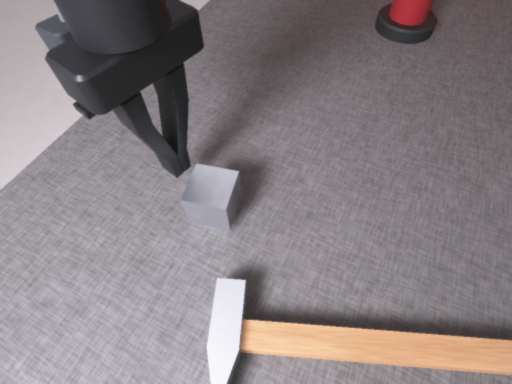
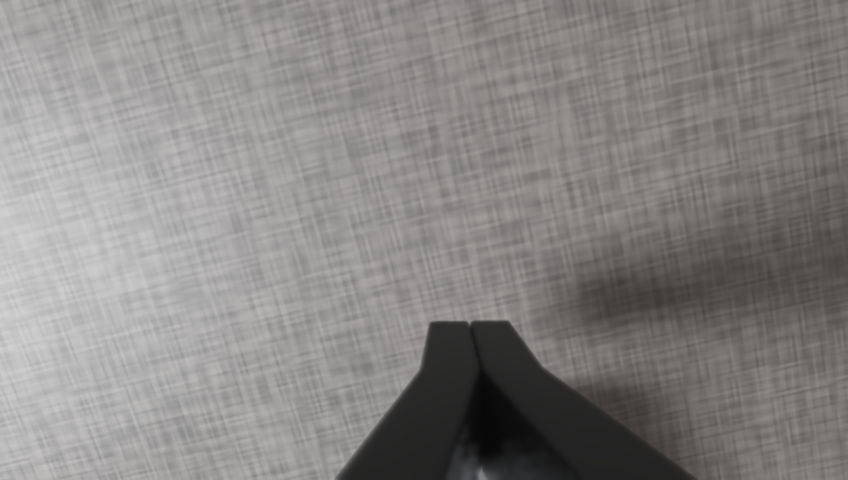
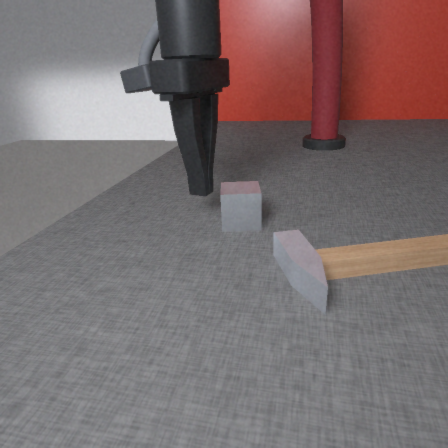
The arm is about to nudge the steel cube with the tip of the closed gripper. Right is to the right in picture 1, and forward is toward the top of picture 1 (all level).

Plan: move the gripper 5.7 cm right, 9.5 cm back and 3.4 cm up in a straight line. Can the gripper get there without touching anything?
No.
